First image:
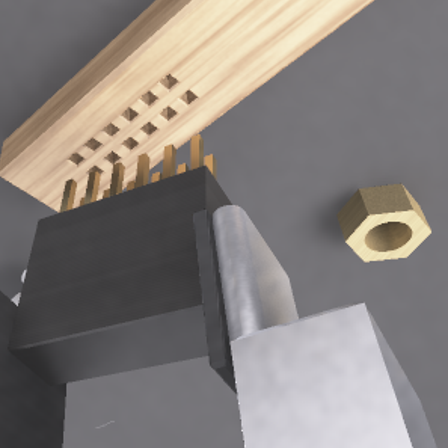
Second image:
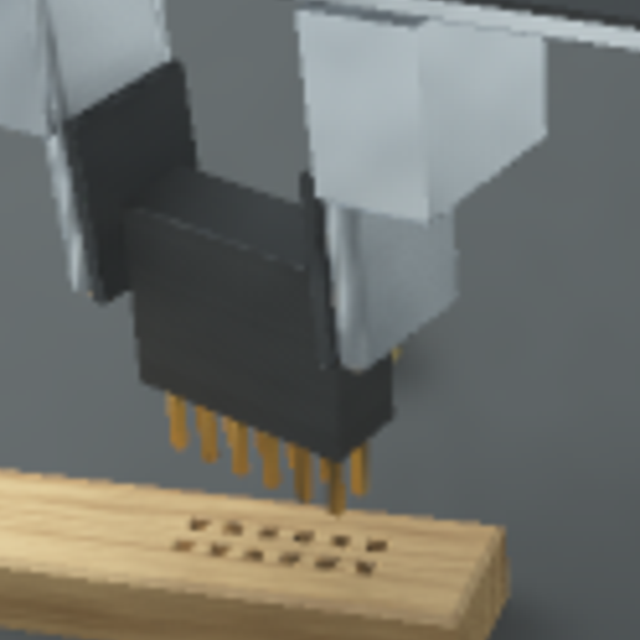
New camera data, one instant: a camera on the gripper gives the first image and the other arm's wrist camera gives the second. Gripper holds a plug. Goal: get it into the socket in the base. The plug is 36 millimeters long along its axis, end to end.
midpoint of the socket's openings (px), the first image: (130, 130)
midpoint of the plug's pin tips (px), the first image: (138, 170)
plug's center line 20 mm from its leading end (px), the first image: (129, 261)
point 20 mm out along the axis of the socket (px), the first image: (131, 206)
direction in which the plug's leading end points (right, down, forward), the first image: [0.12, -0.68, 0.72]
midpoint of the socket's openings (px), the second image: (279, 544)
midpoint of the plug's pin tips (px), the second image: (268, 468)
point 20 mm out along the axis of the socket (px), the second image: (261, 411)
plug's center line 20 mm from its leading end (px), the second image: (260, 333)
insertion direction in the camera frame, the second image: [0.13, 0.76, 0.64]
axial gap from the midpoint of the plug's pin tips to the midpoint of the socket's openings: 11 mm
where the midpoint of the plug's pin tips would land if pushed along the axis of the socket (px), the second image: (278, 538)
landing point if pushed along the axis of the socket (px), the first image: (137, 132)
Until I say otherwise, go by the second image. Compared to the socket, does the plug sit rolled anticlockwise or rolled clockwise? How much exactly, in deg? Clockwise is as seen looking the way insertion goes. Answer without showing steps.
17° clockwise
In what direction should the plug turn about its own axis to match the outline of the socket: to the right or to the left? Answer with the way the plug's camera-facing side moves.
right
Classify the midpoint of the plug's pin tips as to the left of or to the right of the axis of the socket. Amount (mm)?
0 mm
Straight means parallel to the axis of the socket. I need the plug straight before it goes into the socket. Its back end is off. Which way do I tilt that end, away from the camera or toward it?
Away from the camera.
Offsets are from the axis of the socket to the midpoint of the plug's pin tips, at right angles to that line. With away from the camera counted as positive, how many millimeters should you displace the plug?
-1 mm
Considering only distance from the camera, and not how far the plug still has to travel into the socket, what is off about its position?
It is too far from the camera
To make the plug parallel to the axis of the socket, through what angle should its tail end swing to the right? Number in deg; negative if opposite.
-3
